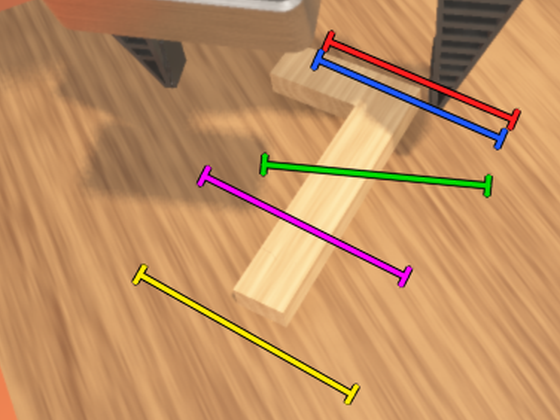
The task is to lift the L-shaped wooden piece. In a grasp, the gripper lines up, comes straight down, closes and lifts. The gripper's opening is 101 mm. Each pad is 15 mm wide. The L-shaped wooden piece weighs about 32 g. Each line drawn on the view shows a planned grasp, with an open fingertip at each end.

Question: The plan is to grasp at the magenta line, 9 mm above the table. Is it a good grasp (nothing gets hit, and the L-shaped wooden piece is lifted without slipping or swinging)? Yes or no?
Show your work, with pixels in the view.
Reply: Open fingertips: (204, 176) and (405, 276)
Way in: clear.
The fingers overlap it by 4 mm from their tips.
Width at the pads: 22 mm
Once gripped, the pads press on it head-on.
Weight: about 32 g
Center of mass: (333, 158), 39 mm horizontally from the middle of where it's gripped
The pads can hold that.
Answer: Yes
